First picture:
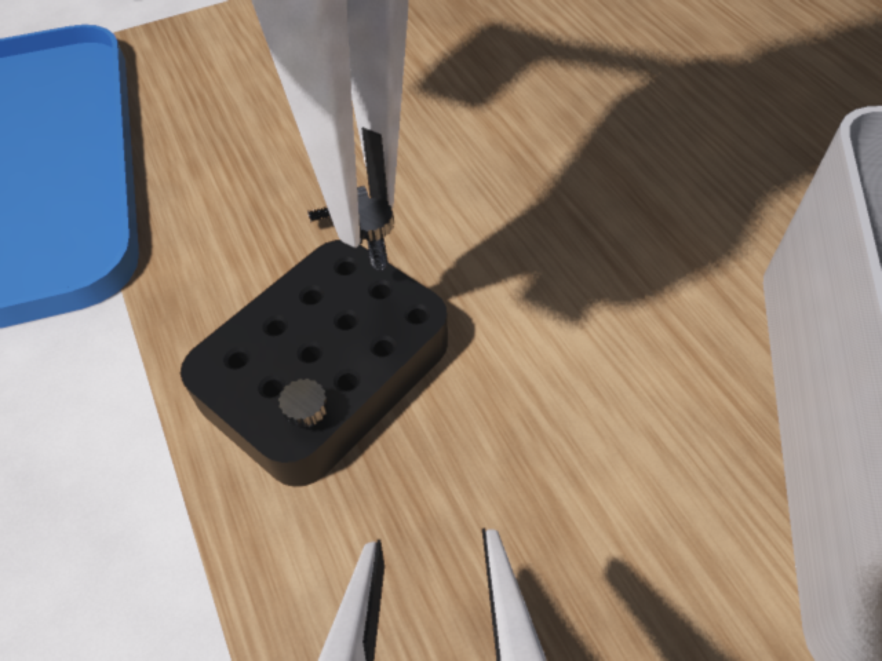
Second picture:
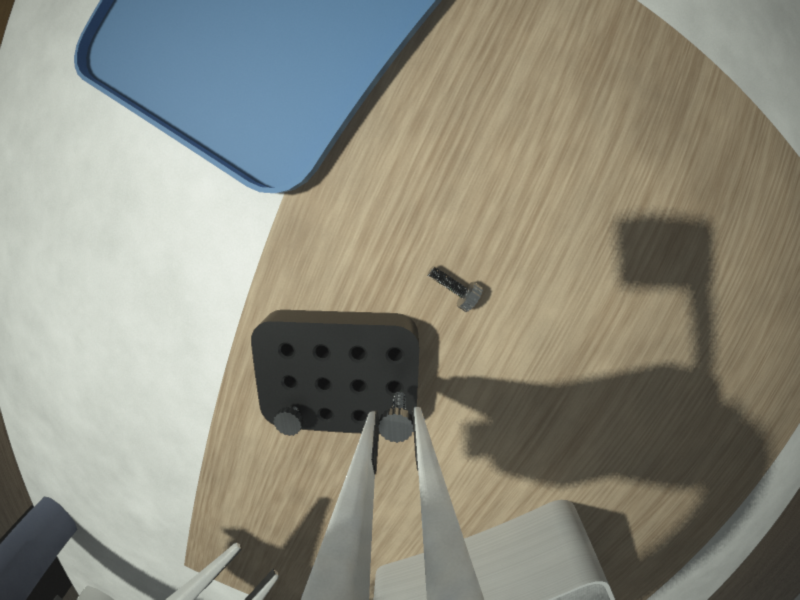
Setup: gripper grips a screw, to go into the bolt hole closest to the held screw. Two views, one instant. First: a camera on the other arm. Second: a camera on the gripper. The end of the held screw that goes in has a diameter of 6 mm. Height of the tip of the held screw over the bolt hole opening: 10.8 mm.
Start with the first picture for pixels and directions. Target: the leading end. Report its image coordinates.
(380, 263)

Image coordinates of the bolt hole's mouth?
(380, 289)

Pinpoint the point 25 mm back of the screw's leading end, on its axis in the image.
(370, 214)

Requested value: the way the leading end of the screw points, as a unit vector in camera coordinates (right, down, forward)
[0.05, 0.55, 0.83]

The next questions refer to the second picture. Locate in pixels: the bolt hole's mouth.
(394, 388)

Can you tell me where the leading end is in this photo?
(399, 397)

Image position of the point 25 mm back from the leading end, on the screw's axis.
(395, 428)

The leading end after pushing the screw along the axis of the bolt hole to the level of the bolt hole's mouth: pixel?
(400, 386)

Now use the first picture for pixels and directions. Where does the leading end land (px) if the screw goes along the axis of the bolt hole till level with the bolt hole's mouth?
(382, 283)

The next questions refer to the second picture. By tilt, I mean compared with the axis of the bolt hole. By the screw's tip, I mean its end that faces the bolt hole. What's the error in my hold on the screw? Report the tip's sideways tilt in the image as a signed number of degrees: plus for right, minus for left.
2°

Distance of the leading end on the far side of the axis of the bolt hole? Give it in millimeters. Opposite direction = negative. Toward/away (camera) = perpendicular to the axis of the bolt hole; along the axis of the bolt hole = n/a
-1.5
